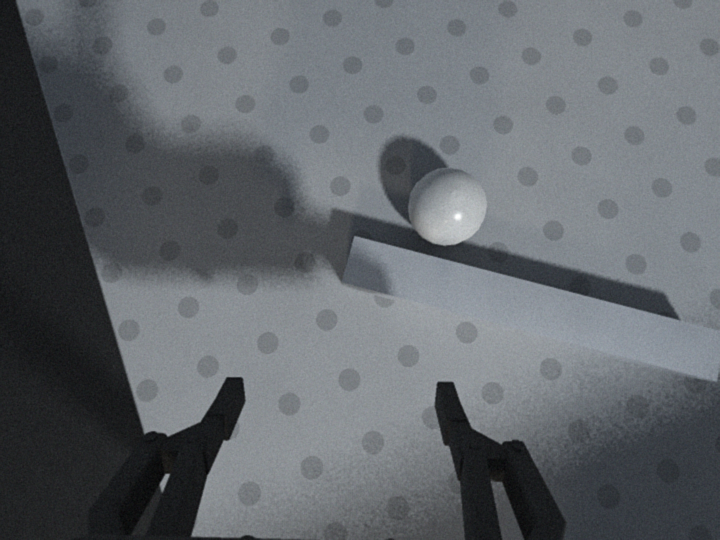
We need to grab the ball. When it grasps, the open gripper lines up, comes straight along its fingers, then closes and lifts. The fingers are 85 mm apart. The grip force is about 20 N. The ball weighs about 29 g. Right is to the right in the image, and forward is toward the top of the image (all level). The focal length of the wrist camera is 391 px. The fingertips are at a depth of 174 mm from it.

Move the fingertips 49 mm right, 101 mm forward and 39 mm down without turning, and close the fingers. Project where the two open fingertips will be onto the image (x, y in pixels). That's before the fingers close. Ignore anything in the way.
(356, 199) and (503, 202)

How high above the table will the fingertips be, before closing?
27 mm

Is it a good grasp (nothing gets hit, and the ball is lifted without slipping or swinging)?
Yes.
